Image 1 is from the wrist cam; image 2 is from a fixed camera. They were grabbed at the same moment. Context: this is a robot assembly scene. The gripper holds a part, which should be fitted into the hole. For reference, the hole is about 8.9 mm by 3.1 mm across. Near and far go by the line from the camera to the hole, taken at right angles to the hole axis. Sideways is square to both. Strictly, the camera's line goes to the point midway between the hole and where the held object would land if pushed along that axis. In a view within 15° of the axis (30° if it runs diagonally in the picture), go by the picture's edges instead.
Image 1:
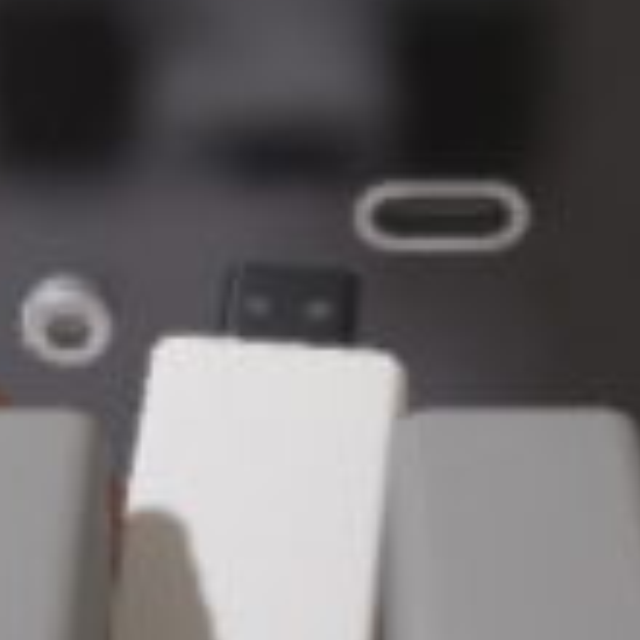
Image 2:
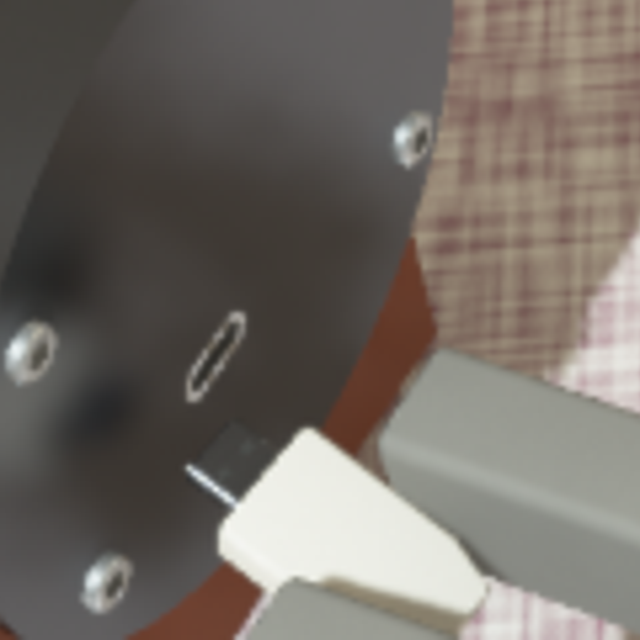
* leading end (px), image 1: [294, 275]
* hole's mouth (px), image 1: [441, 216]
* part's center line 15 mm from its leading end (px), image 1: [264, 488]
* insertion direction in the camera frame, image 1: [0.00, -0.49, 0.87]
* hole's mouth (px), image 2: [215, 356]
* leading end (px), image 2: [209, 446]
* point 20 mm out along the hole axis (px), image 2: [373, 421]
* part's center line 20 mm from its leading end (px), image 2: [358, 561]
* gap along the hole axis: 5 mm
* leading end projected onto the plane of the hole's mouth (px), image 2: [167, 428]
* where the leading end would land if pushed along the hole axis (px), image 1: [294, 223]
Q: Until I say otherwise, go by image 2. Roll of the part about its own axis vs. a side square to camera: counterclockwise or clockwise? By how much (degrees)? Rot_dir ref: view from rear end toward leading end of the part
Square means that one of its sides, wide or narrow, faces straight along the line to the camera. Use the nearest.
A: Can't tell exactly from this view: somewhere between 38° clockwise and 8° clockwise. A closer look or another angle would help.
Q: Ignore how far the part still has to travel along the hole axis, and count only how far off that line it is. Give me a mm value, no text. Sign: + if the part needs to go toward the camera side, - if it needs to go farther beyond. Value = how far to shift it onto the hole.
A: -4
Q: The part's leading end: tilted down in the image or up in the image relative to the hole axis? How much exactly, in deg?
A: 14° up
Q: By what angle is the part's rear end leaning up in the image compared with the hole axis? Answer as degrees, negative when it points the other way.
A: -14
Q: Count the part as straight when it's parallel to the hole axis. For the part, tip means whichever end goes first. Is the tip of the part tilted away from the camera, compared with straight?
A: No
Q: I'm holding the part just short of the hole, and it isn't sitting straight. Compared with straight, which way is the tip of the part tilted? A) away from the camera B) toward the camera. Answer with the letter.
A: B
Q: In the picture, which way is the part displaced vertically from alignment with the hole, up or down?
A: Down
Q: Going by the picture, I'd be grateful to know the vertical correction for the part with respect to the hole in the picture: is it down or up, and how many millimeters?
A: Up, 9 mm
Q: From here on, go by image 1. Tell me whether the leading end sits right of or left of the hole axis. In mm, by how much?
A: 9 mm left
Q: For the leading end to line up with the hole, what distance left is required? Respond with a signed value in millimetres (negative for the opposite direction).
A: -9
